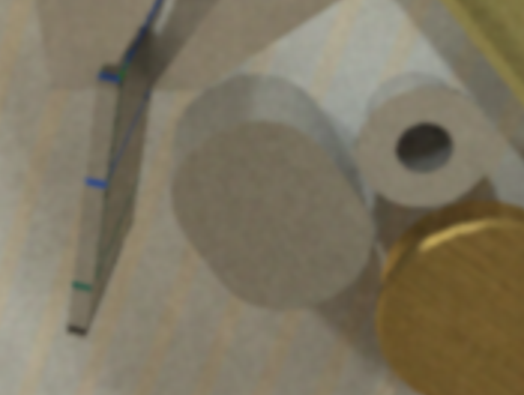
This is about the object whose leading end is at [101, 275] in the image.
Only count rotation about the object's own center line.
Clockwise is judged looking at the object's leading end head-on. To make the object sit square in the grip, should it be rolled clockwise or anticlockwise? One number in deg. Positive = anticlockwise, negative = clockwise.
-19
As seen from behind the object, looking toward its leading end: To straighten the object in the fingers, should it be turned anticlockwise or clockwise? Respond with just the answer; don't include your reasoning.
Anticlockwise
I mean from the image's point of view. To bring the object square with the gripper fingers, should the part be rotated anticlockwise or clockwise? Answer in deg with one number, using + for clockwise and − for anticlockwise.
-19
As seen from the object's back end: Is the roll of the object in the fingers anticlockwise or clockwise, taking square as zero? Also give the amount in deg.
Clockwise, 19°
